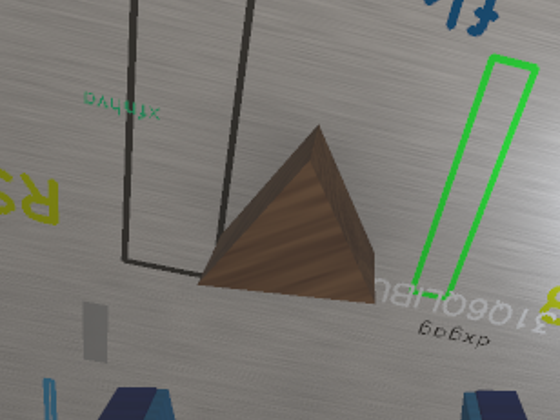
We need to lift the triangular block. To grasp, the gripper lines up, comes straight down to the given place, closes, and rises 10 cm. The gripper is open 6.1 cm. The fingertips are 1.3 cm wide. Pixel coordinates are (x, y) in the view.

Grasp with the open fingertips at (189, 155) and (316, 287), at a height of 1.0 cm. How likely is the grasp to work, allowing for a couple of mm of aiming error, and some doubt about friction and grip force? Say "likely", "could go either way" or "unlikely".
could go either way
